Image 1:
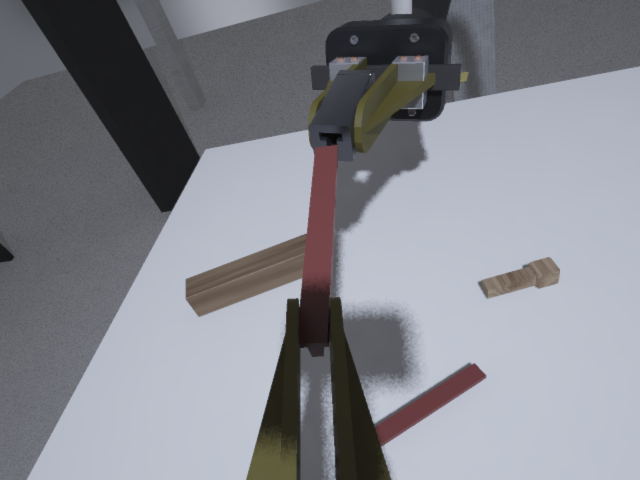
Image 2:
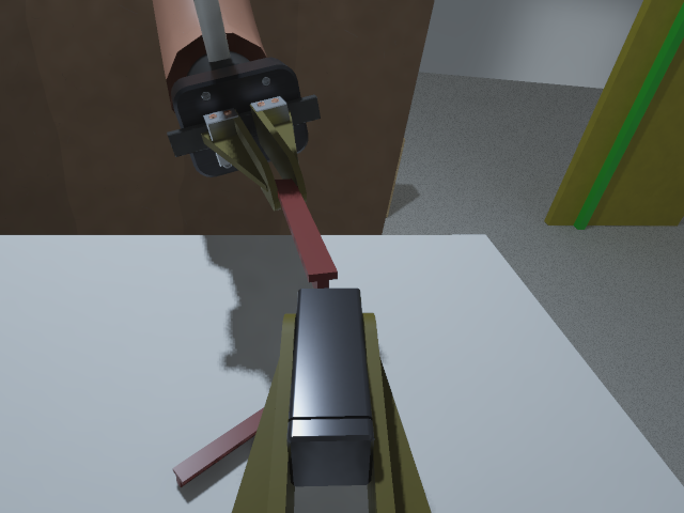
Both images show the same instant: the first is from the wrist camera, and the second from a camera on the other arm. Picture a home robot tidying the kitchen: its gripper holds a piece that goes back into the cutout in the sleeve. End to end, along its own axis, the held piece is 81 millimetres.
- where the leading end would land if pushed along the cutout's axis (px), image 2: (323, 307)
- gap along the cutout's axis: 10 mm
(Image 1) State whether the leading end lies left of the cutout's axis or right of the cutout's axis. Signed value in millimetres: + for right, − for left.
1
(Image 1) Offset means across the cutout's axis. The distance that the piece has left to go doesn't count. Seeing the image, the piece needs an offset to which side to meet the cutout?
The left
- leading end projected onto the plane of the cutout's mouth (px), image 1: (334, 140)
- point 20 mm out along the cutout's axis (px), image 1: (317, 174)
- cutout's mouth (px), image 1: (331, 143)
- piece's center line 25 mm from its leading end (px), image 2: (307, 247)
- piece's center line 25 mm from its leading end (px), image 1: (325, 202)
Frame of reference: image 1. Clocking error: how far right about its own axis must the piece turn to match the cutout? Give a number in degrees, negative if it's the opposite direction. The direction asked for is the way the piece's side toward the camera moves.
1
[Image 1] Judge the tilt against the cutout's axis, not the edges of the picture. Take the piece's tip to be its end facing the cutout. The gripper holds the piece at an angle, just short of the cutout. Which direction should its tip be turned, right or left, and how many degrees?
Right, 14 degrees
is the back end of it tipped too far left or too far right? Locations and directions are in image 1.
right
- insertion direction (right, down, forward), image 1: [0.29, -0.72, 0.63]
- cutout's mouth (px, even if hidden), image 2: (329, 312)
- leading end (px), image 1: (328, 154)
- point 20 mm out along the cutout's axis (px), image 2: (329, 269)
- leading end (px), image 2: (323, 285)
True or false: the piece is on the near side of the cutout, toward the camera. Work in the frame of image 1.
True
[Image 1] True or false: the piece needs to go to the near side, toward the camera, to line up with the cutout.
False
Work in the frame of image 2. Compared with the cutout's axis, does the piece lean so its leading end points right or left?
right
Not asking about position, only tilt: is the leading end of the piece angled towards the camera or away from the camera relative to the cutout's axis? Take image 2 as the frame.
towards
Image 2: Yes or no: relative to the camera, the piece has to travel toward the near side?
No
